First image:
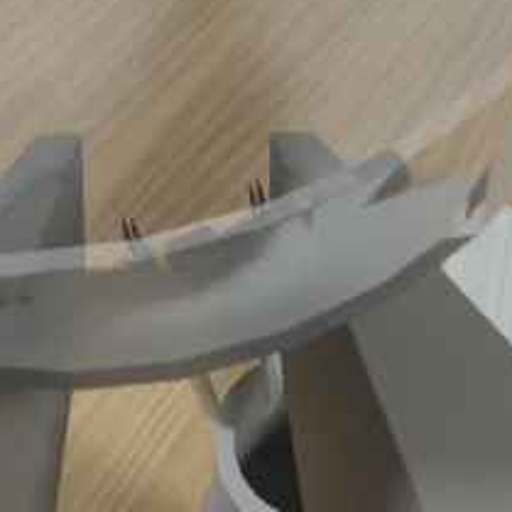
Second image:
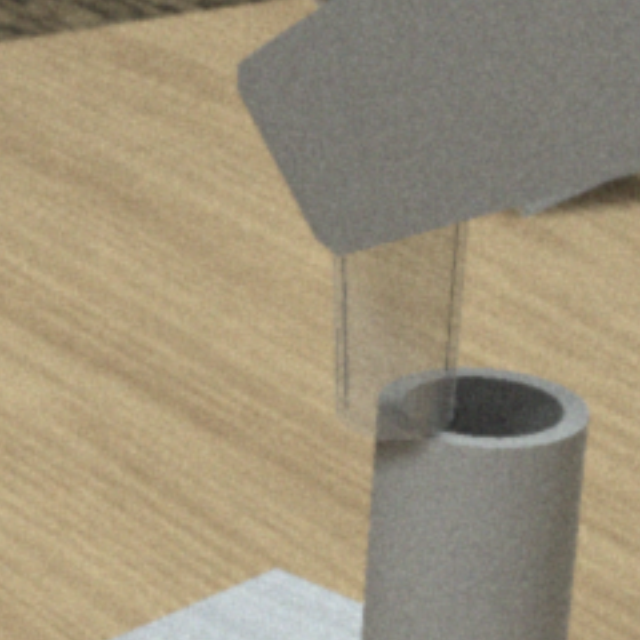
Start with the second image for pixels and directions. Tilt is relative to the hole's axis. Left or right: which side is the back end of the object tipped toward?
Left
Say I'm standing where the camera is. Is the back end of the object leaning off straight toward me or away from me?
Toward
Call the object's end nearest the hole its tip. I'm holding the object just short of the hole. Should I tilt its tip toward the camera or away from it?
Toward the camera.
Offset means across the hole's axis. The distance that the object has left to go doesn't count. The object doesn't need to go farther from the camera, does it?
Yes, it does.
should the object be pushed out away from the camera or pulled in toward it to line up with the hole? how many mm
pushed out away from the camera, 5 mm
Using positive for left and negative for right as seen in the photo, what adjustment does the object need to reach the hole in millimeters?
-8 mm
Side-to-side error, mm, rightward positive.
-8 mm
